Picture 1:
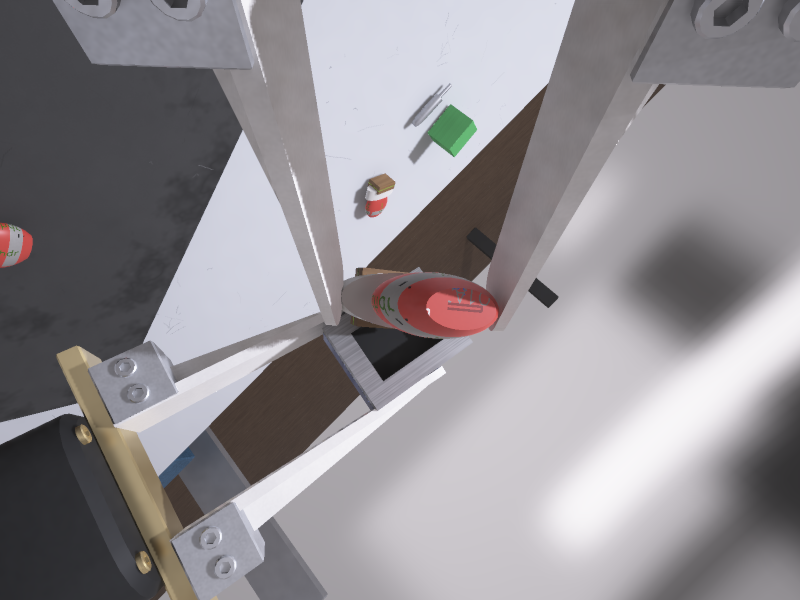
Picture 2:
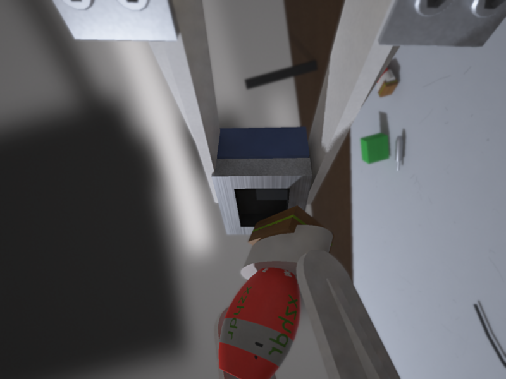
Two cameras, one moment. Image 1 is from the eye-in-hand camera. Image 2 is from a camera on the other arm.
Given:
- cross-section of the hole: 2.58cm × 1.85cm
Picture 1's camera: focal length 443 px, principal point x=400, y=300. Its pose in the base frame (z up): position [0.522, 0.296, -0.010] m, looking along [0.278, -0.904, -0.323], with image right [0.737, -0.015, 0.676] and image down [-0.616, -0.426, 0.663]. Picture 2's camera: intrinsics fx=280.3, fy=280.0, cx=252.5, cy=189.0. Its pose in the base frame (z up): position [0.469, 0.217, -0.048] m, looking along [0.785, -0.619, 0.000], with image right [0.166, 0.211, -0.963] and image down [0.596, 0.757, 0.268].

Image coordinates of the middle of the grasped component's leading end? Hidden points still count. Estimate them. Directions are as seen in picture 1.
x=389, y=299

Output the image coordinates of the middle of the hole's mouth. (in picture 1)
x=399, y=335

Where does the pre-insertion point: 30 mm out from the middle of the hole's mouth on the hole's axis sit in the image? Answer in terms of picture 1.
x=416, y=315

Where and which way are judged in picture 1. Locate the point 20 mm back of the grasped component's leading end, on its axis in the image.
x=412, y=302

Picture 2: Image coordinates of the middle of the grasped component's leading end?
x=293, y=226

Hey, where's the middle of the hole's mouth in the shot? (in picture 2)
x=262, y=209

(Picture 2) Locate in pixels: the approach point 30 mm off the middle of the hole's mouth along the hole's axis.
x=261, y=293

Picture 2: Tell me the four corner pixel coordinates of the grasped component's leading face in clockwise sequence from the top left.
x=258, y=221, x=297, y=205, x=332, y=232, x=290, y=243

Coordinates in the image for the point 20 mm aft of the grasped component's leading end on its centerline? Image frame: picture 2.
x=274, y=277

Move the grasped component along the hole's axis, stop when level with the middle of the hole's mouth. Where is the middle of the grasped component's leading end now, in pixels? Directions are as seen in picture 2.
x=292, y=213

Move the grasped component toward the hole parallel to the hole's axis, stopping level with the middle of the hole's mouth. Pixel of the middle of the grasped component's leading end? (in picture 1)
x=387, y=303

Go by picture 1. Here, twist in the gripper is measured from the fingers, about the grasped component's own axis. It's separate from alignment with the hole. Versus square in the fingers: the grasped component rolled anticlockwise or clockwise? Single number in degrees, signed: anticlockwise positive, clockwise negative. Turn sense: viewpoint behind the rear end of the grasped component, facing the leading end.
-4

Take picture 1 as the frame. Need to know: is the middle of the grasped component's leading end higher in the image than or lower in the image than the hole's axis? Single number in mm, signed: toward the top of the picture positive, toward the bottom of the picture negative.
10.6

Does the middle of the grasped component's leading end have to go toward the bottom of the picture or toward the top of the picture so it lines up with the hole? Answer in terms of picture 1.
down

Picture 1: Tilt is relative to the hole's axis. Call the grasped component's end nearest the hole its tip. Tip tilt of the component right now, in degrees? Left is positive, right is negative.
+12°

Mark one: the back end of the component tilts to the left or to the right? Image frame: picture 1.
right

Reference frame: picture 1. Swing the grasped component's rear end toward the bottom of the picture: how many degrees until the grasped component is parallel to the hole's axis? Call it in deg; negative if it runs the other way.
-16

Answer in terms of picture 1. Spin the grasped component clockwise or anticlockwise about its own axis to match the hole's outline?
anticlockwise

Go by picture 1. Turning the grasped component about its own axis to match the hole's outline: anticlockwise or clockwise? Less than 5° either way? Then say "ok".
anticlockwise
